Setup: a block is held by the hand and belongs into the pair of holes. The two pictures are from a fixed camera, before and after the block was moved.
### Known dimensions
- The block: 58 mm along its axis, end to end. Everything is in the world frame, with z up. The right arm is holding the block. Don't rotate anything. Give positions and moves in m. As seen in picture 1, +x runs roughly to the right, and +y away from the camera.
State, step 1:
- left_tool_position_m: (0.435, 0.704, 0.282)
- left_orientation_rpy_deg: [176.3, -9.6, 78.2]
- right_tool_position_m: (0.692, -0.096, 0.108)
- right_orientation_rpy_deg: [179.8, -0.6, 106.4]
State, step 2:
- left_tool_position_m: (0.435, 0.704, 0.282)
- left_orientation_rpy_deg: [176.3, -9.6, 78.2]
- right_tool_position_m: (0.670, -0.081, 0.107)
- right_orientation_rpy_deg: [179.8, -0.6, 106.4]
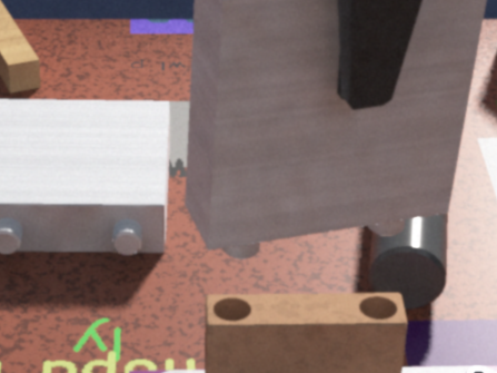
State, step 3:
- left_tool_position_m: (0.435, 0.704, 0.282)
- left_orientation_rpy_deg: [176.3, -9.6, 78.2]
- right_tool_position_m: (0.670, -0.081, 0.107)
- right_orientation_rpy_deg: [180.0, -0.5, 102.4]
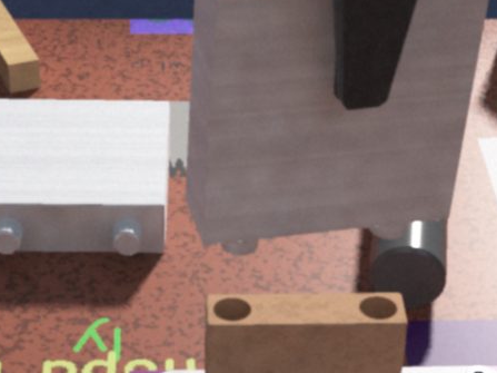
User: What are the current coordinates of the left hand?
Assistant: (0.435, 0.704, 0.282)
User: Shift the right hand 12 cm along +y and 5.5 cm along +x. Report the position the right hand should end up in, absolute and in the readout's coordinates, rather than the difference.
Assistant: (0.725, 0.039, 0.107)
